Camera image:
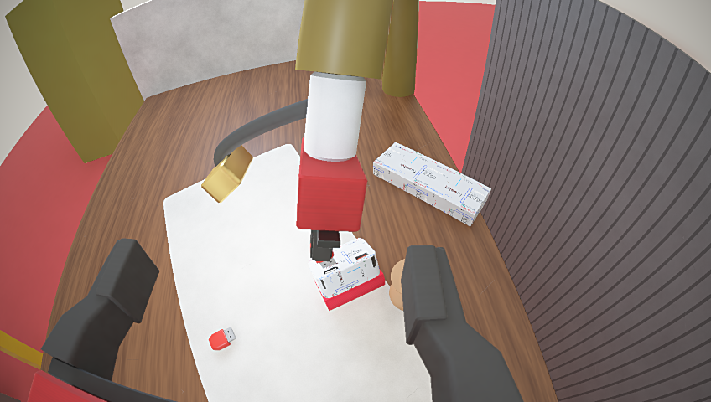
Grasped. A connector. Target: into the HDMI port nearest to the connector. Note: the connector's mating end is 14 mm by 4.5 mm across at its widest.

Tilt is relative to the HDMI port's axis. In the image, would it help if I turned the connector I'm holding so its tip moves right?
No

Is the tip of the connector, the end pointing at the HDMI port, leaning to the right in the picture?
Yes
